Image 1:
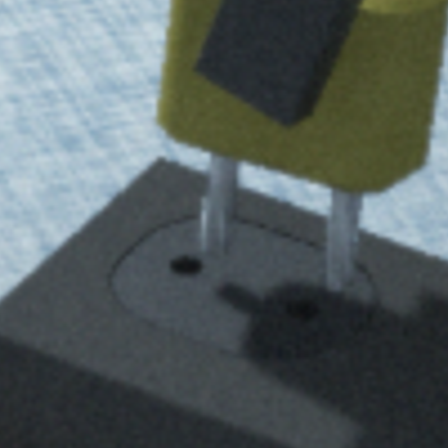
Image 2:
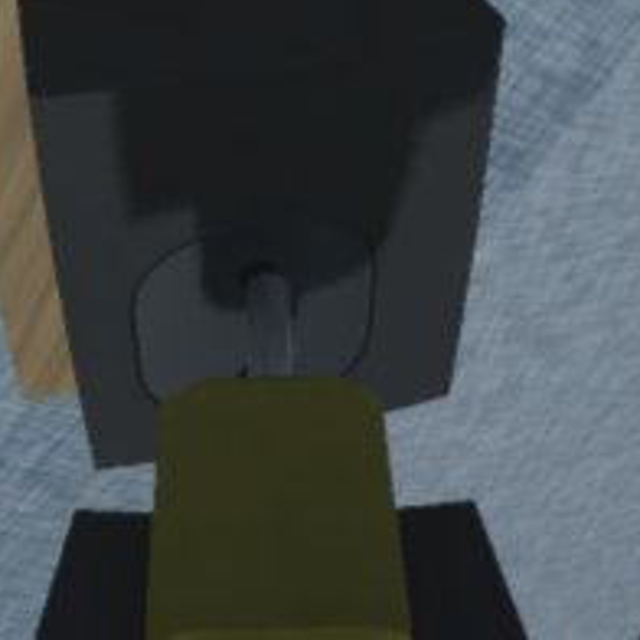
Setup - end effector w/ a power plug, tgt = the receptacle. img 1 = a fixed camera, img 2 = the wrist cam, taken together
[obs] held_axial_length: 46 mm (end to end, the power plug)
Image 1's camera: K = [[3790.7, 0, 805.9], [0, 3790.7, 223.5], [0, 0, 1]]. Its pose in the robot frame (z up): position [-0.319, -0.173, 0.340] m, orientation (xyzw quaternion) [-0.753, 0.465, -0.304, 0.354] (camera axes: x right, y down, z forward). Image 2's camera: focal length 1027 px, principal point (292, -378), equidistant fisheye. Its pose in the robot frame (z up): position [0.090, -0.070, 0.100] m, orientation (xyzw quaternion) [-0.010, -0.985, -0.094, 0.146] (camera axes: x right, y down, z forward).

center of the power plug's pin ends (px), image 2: (269, 333)
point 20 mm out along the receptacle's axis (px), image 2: (308, 453)
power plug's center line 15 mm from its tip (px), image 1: (287, 170)
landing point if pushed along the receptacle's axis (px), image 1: (271, 298)
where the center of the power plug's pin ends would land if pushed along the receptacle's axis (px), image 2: (258, 303)
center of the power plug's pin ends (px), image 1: (273, 270)
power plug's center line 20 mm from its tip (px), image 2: (274, 478)
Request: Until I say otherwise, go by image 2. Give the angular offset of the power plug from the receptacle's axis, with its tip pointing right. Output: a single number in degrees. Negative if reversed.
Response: +15
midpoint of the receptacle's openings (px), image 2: (257, 326)
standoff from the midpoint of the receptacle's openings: 5.0 mm
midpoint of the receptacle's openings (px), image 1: (244, 287)
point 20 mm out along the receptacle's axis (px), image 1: (251, 171)
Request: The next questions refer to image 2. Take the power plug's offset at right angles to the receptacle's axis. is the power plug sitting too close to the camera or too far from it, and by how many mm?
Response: too close to the camera, 4.3 mm
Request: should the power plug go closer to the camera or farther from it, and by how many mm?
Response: farther from the camera, 4.3 mm
